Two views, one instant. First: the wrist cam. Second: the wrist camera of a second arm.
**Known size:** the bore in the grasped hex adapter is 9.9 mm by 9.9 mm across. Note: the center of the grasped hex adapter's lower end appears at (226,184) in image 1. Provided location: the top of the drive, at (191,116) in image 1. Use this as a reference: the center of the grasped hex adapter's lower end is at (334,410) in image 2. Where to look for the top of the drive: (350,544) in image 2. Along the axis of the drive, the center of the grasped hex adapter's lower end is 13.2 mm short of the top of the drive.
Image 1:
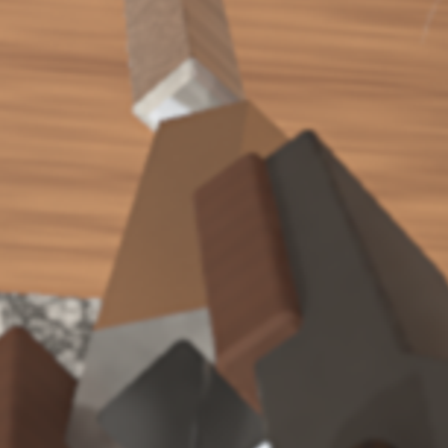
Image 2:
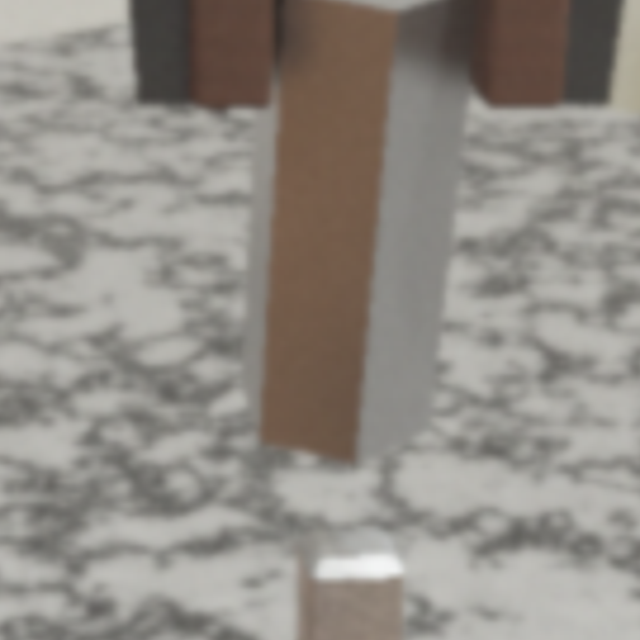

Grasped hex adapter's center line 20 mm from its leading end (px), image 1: (211,273)
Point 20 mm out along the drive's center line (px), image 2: (355,348)
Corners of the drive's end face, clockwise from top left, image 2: (304,530), (382,526), (398,558), (317,562)
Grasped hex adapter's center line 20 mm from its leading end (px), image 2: (349,224)
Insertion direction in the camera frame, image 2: [-0.02, 0.90, 0.44]
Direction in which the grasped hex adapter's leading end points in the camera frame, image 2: [-0.07, 0.77, 0.64]
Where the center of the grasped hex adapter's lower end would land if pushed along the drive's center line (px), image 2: (331,537)
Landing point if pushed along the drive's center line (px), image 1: (214,118)
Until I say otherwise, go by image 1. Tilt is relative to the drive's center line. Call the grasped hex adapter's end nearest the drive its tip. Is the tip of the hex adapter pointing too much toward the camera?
No
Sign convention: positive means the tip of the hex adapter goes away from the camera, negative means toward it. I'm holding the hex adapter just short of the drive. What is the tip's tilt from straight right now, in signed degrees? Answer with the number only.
11.0
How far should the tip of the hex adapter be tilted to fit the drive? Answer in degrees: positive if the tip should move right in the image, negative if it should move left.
-8.1°
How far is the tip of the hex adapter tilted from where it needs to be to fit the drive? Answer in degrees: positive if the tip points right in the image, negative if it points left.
+8.1°
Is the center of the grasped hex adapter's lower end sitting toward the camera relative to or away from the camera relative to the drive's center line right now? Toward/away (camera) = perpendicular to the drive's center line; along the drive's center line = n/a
Away
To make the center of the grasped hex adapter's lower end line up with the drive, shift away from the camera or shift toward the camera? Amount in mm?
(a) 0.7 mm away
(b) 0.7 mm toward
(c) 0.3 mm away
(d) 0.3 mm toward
b
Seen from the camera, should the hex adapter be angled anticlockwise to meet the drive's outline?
No
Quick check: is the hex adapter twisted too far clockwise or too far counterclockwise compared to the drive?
counterclockwise
